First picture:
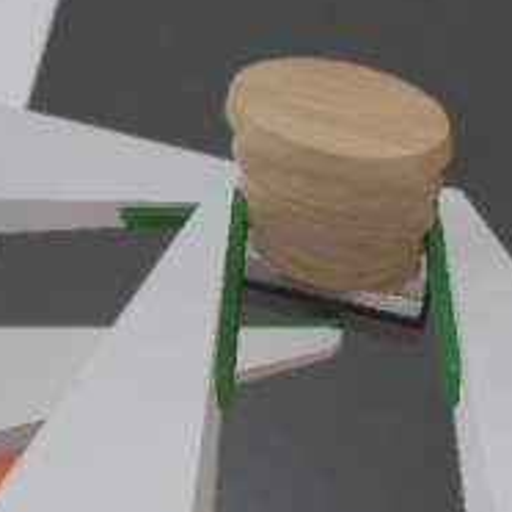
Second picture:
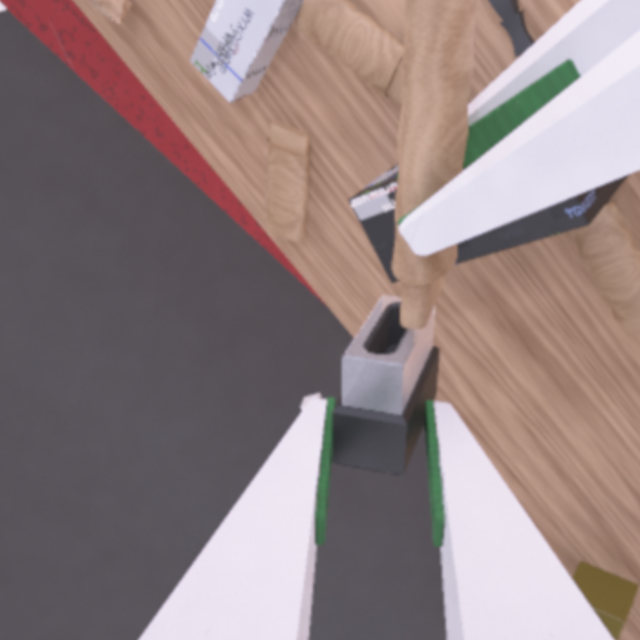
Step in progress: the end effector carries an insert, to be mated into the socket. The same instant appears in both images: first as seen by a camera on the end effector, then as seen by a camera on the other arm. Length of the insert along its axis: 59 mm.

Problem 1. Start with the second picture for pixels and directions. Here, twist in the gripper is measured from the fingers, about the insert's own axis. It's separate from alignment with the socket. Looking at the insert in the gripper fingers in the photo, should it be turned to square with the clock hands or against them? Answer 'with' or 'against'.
against
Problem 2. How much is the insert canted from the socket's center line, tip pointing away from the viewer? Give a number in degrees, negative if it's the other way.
0
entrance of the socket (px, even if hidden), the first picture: [341, 245]
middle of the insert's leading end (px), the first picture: [334, 269]
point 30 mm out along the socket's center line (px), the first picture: [345, 175]
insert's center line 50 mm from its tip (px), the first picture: [338, 141]
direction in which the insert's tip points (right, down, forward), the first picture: [-0.05, 0.34, 0.94]
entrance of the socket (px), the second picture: [392, 326]
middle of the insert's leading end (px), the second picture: [422, 305]
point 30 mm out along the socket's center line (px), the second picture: [399, 171]
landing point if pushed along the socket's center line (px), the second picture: [420, 330]
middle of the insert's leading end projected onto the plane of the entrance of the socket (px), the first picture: [333, 279]
